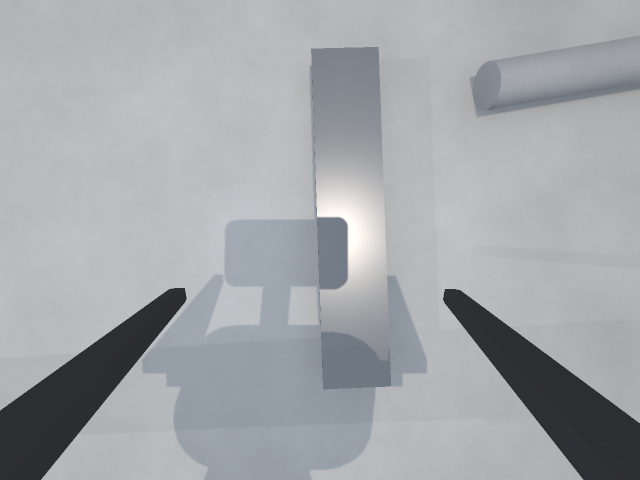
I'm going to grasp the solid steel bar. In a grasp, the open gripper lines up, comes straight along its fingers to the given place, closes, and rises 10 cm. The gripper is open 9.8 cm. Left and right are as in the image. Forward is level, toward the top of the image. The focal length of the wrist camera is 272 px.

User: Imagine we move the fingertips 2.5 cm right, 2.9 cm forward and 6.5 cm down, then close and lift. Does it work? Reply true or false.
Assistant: true

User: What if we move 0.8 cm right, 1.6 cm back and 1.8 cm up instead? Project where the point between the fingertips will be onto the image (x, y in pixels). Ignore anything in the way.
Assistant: (342, 357)

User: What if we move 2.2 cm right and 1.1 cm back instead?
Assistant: (373, 322)

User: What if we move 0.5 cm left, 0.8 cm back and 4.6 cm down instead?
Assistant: (306, 292)

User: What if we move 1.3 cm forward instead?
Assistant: (315, 259)
